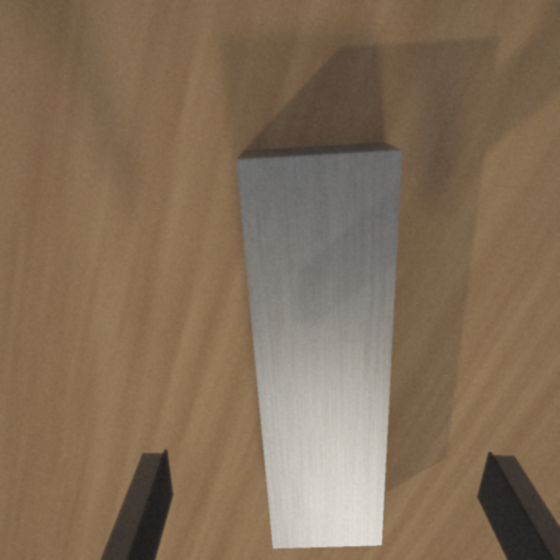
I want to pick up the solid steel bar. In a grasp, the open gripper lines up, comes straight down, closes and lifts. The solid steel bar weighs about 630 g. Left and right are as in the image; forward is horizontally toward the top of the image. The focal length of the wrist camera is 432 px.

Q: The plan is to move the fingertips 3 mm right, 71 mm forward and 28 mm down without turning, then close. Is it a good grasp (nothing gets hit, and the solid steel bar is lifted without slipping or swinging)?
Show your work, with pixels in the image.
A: Open fingertips: (183, 140) and (501, 141)
Their height above the table: 13 mm
Way in: clear.
The fingers overlap it by 4 mm from their tips.
Width at the pads: 36 mm
Once gripped, the pads press on it head-on.
Weight: about 630 g
Center of mass: (321, 373), 63 mm horizontally from the middle of where it's gripped
That's more twist than the pads can resist.
Answer: No

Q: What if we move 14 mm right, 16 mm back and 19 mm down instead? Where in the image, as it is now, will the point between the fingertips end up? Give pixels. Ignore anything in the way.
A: (367, 462)

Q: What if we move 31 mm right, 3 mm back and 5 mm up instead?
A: (464, 503)
